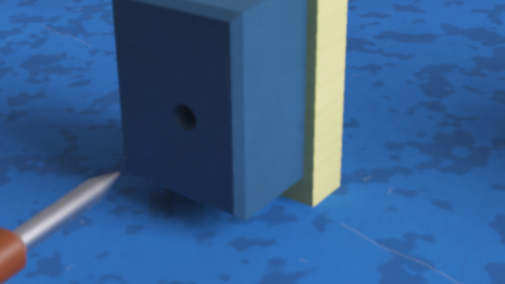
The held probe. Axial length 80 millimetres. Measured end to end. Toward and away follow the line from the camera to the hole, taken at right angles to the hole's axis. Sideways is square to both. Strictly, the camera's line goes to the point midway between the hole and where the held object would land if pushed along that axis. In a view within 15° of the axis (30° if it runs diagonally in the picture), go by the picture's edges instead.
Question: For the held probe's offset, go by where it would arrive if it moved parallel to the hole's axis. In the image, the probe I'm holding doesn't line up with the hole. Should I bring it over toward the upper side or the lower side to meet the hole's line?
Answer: upper
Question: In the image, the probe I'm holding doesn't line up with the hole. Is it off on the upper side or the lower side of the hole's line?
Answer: lower
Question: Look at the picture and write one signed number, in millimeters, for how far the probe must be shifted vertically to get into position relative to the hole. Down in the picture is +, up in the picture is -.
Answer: -3 mm
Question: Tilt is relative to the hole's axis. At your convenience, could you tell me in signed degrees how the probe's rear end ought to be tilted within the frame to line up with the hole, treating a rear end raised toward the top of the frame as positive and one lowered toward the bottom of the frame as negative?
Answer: +2°
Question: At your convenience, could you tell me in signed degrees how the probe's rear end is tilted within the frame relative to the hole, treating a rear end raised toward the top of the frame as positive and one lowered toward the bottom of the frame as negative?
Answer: -2°
